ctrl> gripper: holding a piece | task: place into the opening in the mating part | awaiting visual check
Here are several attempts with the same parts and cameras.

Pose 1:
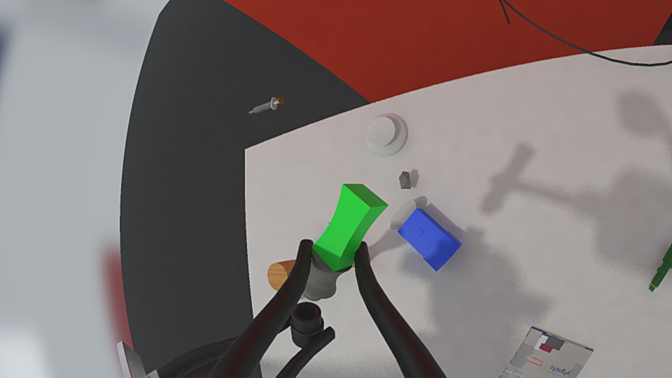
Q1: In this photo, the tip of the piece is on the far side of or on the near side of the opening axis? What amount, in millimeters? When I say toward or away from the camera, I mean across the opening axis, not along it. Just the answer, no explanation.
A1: far side, 1 mm
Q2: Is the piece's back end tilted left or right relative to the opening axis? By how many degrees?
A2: right, 21 deg
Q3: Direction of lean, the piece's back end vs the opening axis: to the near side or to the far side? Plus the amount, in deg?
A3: near side, 4 deg
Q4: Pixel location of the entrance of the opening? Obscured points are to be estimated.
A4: (306, 311)
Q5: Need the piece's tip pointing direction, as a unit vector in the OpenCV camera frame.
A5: [-0.40, 0.83, 0.38]

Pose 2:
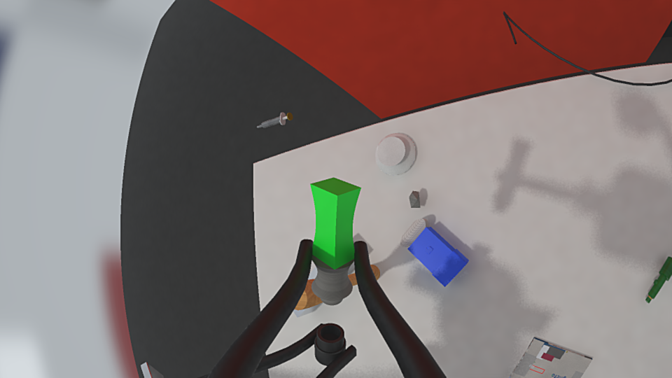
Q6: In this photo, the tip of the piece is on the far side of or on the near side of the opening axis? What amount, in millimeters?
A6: 0 mm
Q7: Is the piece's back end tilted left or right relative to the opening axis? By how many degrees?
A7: 0 deg
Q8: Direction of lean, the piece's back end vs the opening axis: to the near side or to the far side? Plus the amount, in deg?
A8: 0 deg
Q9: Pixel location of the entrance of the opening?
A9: (330, 332)
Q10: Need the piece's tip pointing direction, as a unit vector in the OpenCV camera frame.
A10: [-0.03, 0.93, 0.36]

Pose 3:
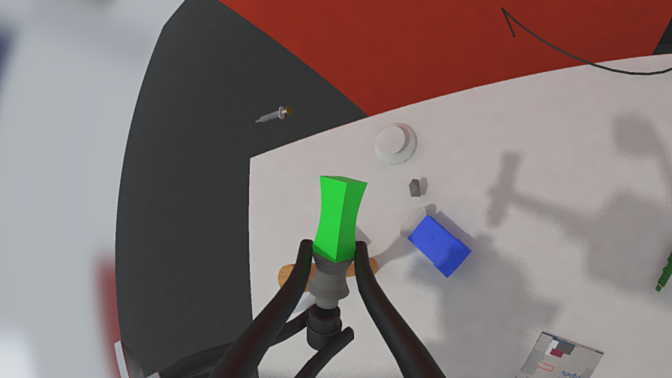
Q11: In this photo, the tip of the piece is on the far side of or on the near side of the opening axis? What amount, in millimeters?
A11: near side, 2 mm
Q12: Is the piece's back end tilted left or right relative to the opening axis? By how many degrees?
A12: right, 4 deg
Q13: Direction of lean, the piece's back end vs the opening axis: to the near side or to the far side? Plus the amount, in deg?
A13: far side, 9 deg
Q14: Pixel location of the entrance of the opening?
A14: (325, 310)
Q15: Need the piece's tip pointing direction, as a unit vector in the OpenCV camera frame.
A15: [-0.13, 0.98, 0.16]

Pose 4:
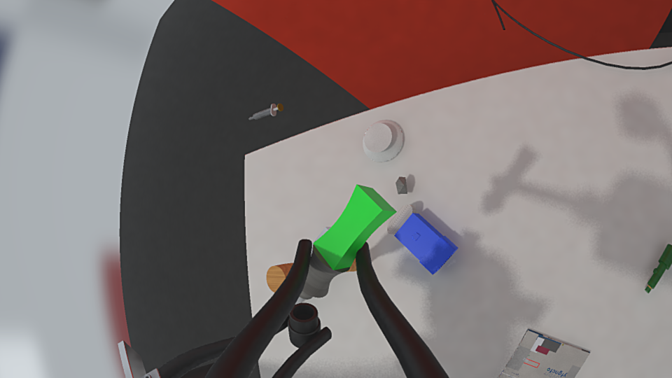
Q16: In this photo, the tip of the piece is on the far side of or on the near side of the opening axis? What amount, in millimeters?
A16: near side, 3 mm
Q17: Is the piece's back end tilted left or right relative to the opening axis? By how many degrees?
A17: right, 31 deg
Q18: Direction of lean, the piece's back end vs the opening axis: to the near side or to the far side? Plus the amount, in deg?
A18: near side, 5 deg
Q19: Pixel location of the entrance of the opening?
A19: (303, 312)
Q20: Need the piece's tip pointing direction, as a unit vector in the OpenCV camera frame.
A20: [-0.55, 0.78, 0.31]

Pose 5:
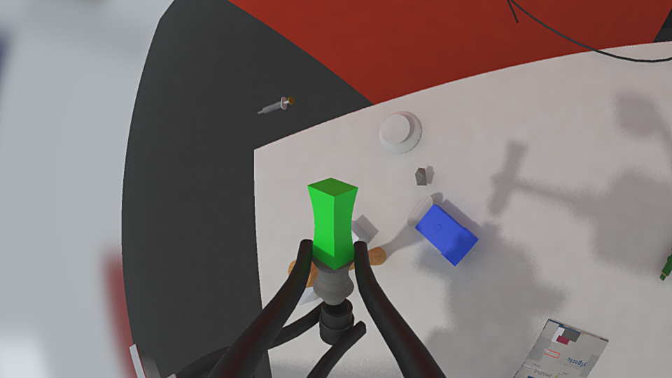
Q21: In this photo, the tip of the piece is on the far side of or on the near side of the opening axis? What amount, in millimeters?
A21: far side, 1 mm
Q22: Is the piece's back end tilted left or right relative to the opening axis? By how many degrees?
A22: left, 1 deg
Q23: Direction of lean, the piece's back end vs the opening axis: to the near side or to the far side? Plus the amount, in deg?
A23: near side, 1 deg
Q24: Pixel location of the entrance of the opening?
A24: (337, 306)
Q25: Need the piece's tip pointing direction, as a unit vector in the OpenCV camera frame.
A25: [0.00, 0.93, 0.38]

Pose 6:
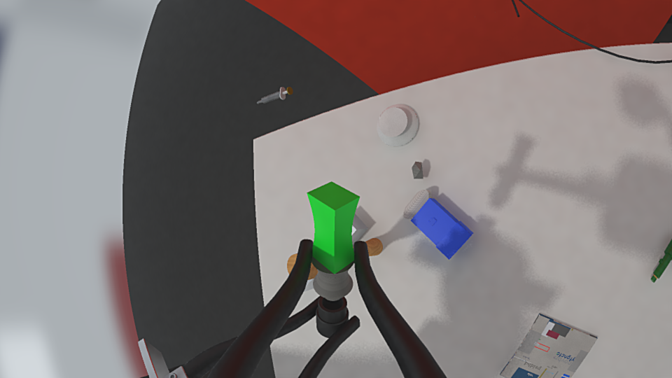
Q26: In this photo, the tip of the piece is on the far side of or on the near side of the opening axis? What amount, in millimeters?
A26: near side, 2 mm
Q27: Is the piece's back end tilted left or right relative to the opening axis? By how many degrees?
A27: left, 1 deg
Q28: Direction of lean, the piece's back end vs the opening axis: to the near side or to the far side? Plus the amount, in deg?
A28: near side, 6 deg
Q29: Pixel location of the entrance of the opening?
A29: (332, 302)
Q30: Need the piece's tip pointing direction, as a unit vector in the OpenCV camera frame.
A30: [-0.01, 0.86, 0.52]

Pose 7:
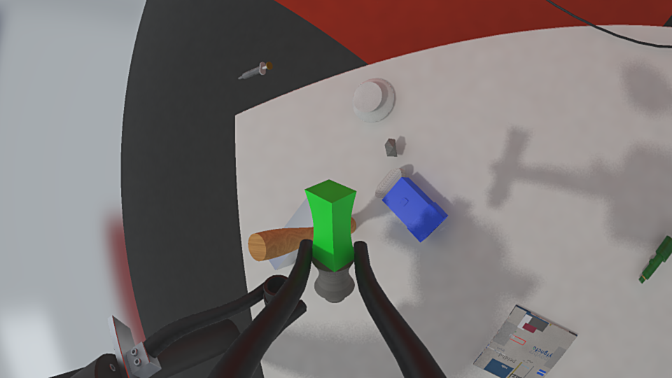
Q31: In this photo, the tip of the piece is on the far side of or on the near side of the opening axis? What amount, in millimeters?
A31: near side, 12 mm
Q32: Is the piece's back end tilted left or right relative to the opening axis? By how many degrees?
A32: left, 3 deg
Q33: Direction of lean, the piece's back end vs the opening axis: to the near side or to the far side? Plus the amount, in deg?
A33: far side, 5 deg
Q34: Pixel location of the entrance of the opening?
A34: (277, 285)
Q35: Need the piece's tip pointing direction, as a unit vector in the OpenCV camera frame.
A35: [0.03, 0.89, 0.45]

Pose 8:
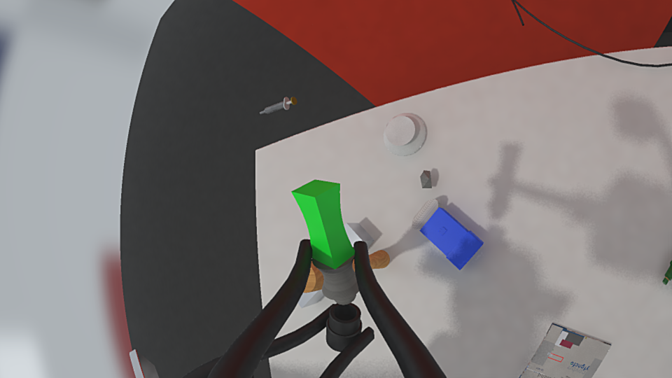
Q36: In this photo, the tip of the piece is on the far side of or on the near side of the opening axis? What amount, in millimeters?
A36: far side, 6 mm
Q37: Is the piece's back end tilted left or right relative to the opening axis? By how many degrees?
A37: left, 14 deg
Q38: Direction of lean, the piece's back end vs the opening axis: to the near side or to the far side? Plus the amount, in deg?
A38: near side, 1 deg
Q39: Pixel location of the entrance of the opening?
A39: (345, 312)
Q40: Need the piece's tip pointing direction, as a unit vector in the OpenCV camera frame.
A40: [0.22, 0.91, 0.36]
